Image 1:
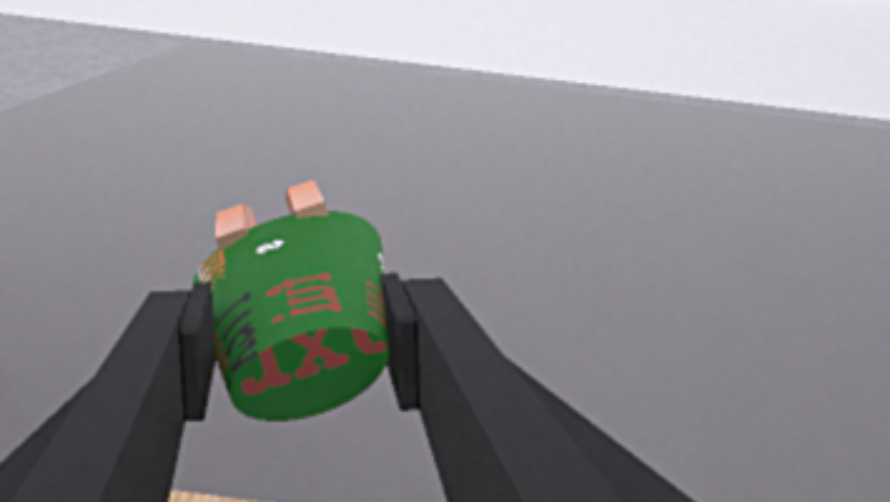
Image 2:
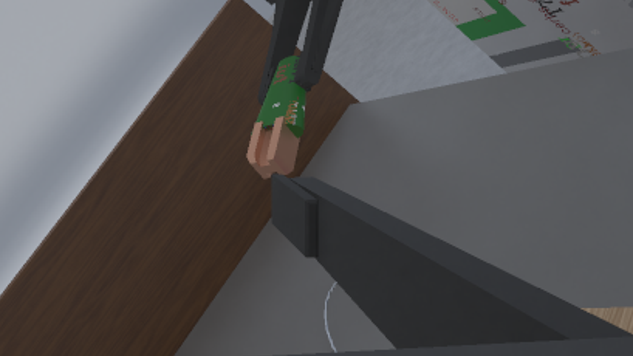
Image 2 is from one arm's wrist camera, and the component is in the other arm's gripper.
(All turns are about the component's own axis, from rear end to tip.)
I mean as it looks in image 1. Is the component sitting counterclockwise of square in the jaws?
Yes
